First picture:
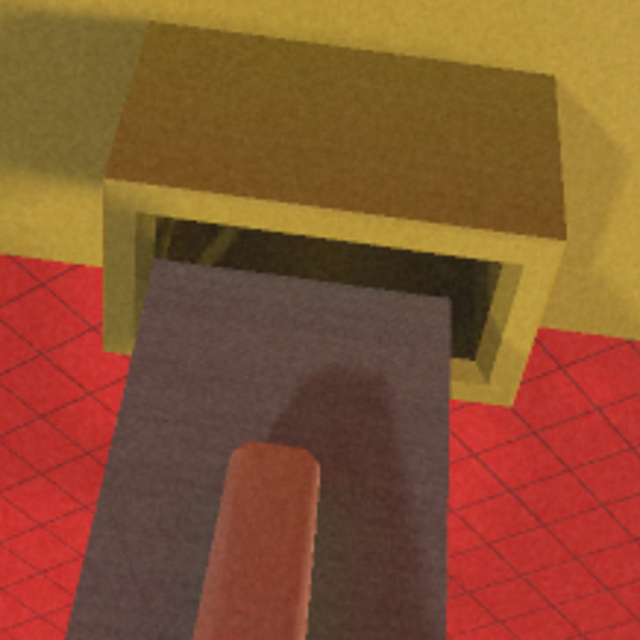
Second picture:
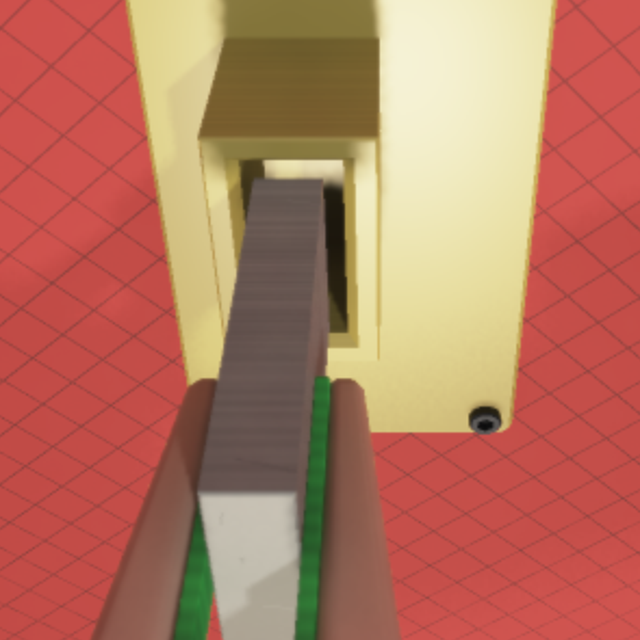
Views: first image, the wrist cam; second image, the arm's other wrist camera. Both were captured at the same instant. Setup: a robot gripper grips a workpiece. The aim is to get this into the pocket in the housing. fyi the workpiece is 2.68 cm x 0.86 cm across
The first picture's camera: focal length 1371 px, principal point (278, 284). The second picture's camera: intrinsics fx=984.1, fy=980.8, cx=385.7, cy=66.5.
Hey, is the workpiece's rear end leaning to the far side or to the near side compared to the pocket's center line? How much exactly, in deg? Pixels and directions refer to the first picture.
0 deg
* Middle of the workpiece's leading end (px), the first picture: (298, 309)
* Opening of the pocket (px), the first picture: (319, 302)
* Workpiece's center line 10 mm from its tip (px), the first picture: (288, 392)
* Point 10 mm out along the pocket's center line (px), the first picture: (310, 384)
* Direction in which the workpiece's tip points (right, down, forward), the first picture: [0.10, -0.70, 0.71]
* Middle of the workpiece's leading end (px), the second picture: (293, 255)
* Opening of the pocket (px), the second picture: (295, 259)
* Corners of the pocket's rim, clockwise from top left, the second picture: (237, 167), (342, 167), (347, 340), (254, 340)
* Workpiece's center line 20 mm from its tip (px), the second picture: (280, 375)
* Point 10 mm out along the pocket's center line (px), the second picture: (289, 315)
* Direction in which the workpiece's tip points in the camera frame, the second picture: [0.00, -0.53, 0.85]
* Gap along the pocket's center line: 1.2 mm
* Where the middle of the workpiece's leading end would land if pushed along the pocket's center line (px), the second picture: (294, 249)
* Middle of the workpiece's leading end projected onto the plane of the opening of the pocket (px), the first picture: (299, 300)
